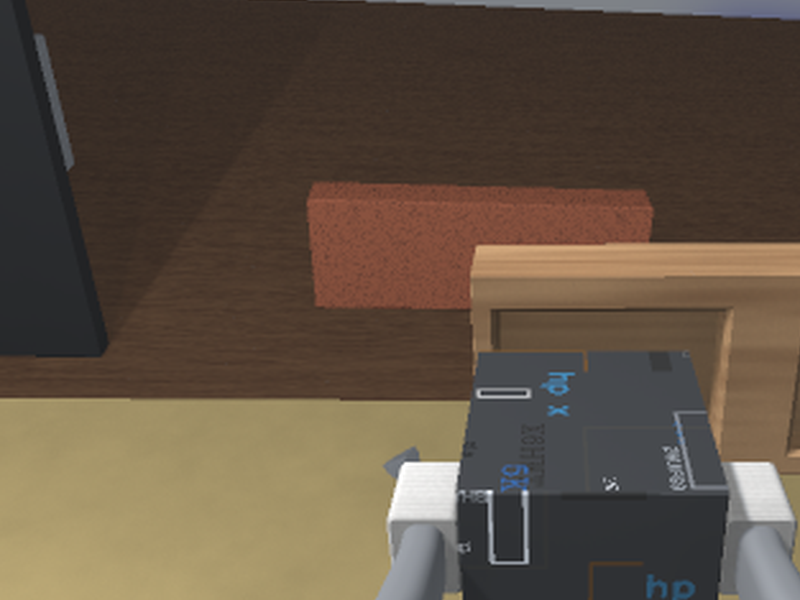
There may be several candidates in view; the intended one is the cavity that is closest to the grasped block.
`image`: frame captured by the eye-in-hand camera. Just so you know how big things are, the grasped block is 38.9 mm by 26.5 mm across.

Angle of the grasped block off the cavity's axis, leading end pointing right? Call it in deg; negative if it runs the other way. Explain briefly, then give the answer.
Leading end at (582, 411)
30 mm back along its center line: (587, 510)
If it were straight, that would be at (588, 510)
The difference has a component of 0.5 px left
At about 6.19 px/mm, that's 0.5 / 6.19 = 0.1 mm
Its back end leans asin(0.1 / 30) = 0° that way
So: 0
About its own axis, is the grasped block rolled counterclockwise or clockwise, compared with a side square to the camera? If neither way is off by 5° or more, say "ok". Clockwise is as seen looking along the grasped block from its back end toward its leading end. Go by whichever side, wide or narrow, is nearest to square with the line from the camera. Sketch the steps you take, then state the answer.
Across its leading end, its midline runs from (481, 411) to (684, 411)
Square to the camera, that would run from (481, 416) to (684, 406)
So it's rolled about 3° clockwise
So: ok
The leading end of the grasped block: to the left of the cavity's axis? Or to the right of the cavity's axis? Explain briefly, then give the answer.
Leading end at (582, 411), cavity at (608, 385)
Gap along the axis ≈ 10.9 mm
Pushed straight in, it lands at (580, 383)
Its miss has a component of 27.8 px left
Scale that way ≈ 4.92 px/mm
Offset = 27.8 / 4.92 = 5.7 mm
So: Left
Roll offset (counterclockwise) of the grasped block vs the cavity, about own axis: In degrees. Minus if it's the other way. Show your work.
Across its leading end, its midline runs from (481, 411) to (684, 411)
Matched to the cavity, that would run from (481, 411) to (684, 411)
So it's rolled about 0°
So: 0
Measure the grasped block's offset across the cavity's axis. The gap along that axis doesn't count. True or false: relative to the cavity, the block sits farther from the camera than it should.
False
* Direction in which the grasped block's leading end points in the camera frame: [0.03, -0.44, 0.90]
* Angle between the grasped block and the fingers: 0°
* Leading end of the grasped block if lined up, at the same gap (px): (612, 414)
